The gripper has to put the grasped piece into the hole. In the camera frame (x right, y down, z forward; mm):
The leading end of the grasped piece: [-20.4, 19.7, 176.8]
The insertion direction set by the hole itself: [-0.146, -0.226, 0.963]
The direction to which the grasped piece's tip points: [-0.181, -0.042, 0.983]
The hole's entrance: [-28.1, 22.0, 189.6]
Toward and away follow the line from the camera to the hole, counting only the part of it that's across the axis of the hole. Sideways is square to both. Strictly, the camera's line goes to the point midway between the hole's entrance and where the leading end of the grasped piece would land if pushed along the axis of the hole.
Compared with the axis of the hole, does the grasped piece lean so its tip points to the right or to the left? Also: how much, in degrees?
2° left

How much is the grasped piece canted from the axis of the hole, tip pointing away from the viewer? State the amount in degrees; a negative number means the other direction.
11

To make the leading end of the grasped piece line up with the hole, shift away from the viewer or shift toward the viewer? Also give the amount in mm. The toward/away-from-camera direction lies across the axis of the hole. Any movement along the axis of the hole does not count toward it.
5.0 mm away

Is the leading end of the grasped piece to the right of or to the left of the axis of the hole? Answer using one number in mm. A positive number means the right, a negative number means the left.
6.0
